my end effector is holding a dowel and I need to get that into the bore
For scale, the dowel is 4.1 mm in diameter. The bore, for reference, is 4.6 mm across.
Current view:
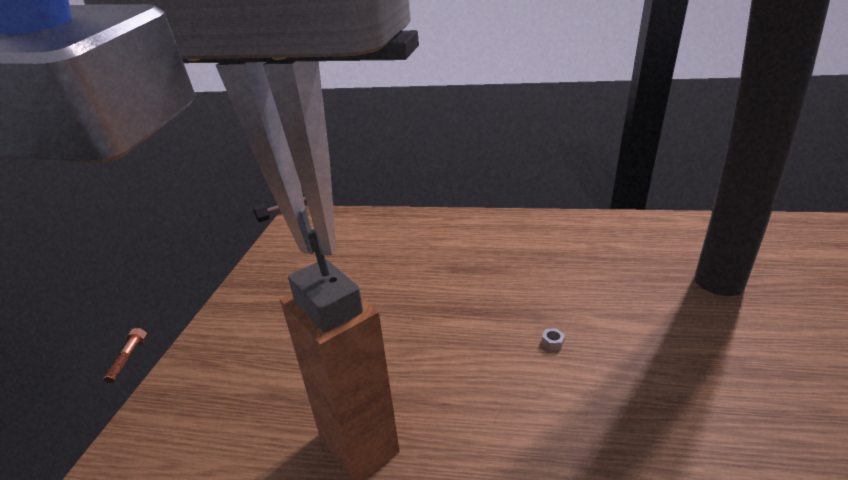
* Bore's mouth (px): [332, 279]
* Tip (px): [325, 274]
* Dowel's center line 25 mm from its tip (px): [313, 234]
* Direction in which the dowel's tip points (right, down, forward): [0.12, 0.82, 0.55]
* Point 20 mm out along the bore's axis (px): [326, 247]
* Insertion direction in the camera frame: [0.06, 0.84, 0.53]
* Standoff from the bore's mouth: 3.1 mm
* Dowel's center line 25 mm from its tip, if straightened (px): [316, 233]
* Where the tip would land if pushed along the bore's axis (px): [326, 279]
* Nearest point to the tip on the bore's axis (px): [331, 275]
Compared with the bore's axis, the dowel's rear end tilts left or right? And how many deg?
Left, 4°
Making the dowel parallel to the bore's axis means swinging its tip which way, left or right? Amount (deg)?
Left, 4°
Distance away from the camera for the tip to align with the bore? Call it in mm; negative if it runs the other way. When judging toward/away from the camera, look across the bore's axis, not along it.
-1.9
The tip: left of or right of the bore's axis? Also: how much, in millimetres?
Left, 3.0 mm
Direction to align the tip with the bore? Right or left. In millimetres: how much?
Right, 3.0 mm
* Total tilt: 4°
